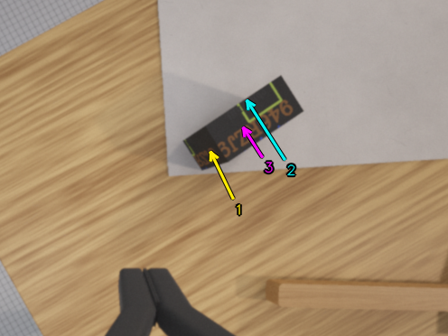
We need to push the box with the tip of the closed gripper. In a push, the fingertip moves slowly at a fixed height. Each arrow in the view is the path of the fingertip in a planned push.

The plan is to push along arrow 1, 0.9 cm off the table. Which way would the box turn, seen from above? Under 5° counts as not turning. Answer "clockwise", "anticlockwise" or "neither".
clockwise

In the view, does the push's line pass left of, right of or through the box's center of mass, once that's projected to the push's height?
Left of it

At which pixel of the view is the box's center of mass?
[237, 127]
